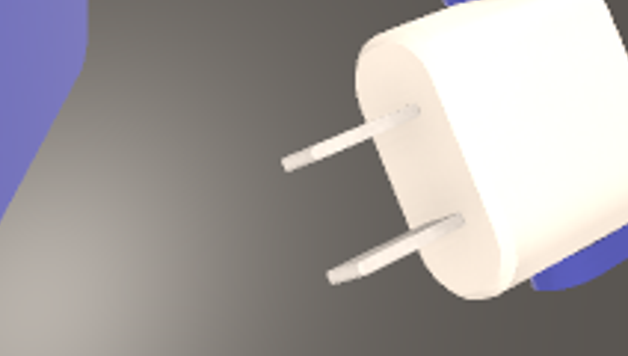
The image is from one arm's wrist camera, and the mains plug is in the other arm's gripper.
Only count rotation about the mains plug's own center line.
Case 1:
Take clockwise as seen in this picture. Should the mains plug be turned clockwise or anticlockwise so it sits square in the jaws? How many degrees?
Clockwise, 9 degrees

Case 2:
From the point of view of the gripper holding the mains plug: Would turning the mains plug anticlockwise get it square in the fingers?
Yes

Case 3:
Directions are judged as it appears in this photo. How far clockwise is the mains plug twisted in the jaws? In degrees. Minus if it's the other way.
-9

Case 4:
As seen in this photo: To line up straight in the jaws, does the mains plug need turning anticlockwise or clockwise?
Clockwise
